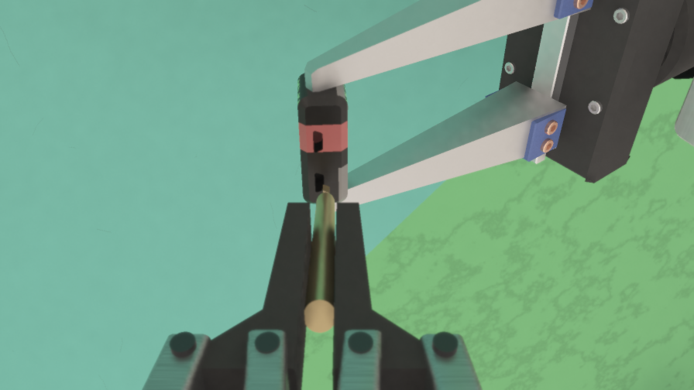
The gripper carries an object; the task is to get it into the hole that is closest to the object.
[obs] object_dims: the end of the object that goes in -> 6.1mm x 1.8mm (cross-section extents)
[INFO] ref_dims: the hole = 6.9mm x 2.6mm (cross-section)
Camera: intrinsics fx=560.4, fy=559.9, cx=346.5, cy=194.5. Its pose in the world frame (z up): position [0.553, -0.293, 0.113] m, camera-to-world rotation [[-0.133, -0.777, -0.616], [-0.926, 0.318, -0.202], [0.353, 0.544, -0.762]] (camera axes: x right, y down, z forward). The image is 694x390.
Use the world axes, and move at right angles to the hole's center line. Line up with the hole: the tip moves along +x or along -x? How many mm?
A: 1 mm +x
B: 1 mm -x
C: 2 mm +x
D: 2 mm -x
A

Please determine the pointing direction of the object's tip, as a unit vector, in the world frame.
[-0.04, -0.35, -0.94]

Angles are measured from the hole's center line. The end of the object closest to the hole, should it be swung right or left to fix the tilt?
It should be swung left.

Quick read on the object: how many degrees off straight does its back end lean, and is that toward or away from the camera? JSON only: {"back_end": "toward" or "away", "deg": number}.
{"back_end": "toward", "deg": 2}

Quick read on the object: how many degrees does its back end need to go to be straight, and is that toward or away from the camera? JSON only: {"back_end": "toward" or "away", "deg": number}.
{"back_end": "away", "deg": 2}

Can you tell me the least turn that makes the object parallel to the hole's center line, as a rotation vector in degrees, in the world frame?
[4, -2, 1]

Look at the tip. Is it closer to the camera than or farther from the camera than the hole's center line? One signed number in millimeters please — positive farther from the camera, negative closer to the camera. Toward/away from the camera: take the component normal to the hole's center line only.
1

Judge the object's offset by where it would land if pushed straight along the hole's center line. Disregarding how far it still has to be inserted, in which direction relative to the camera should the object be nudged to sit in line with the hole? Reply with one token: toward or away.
toward

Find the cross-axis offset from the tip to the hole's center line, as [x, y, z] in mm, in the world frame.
[0.8, 1.5, -0.5]
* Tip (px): (326, 193)
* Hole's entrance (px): (319, 182)
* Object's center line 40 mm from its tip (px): (320, 299)
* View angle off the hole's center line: 37°
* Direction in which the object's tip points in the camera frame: [0.00, -0.59, 0.81]
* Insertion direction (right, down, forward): [-0.07, -0.61, 0.79]
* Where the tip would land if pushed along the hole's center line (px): (325, 184)
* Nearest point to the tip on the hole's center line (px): (320, 191)
